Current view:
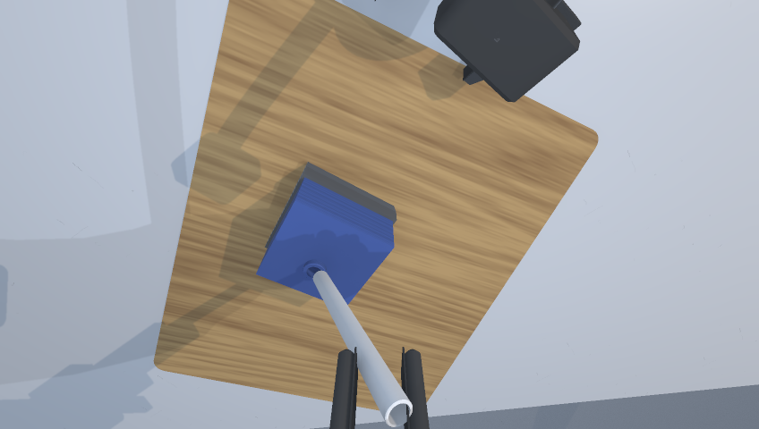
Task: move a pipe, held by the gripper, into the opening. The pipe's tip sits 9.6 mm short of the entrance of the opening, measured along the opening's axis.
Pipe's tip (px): [320, 277]
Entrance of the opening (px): [314, 272]
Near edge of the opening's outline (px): [315, 267]
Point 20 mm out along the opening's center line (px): [308, 295]
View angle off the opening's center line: 45 degrees
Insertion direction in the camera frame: [0.00, -0.55, 0.83]
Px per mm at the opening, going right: 1.5
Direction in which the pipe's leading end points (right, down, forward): [-0.38, -0.20, 0.90]
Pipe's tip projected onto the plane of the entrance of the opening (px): [322, 267]
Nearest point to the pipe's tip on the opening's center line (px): [311, 283]
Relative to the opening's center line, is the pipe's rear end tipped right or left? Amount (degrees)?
16 degrees right
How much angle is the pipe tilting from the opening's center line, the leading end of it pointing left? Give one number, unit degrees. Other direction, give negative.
+16
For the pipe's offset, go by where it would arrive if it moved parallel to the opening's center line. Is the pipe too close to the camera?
Yes.
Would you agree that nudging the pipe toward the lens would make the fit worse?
Yes
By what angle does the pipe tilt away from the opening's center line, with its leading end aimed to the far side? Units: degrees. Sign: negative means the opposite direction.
+26
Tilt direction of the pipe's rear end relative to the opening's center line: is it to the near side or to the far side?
Near side
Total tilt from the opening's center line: 31 degrees
